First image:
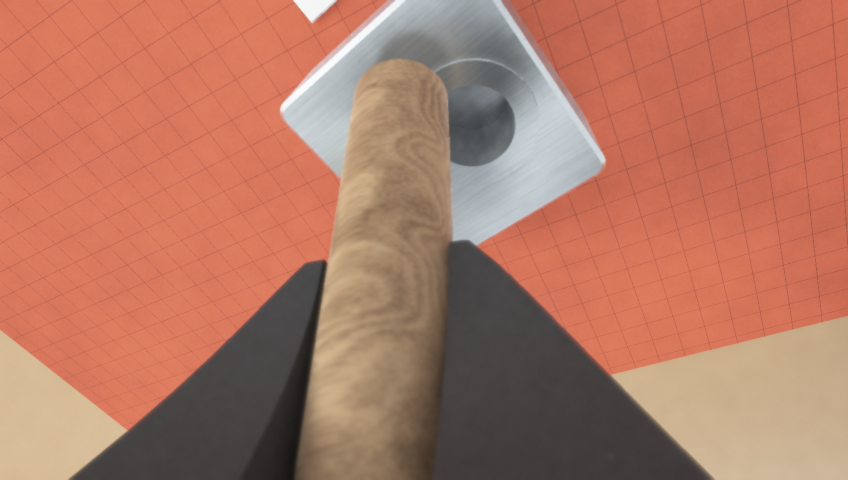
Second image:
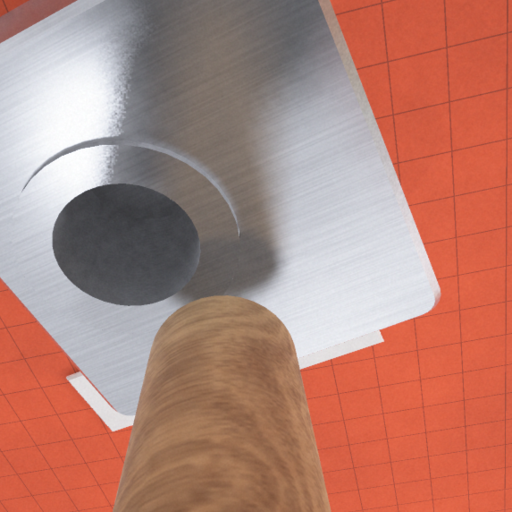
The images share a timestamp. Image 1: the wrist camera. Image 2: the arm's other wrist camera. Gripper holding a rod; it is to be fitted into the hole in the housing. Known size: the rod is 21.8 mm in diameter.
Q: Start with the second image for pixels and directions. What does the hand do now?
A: Tilt the rod's back end 2° to the right and 16° further from the camera, pivoting on its tip. Shift the rod 15.8 mm to the left and 11.8 mm nearer to the camera. Then push it straight in.
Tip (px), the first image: [401, 102]
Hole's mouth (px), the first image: [472, 127]
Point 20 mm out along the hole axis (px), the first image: [471, 161]
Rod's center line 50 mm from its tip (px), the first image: [391, 274]
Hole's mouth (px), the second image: [126, 248]
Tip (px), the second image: [223, 363]
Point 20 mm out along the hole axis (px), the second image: [107, 340]
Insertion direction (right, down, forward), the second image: [0.00, -0.57, 0.82]
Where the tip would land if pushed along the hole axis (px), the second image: [222, 317]
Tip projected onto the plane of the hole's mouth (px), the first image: [405, 87]
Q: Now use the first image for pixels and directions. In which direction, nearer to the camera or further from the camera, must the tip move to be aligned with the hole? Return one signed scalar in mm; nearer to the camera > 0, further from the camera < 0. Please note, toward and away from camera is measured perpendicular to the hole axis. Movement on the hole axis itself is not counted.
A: -7.6
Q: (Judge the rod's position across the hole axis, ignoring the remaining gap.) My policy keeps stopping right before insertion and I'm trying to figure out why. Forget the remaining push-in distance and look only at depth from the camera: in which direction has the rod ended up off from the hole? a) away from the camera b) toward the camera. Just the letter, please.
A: b
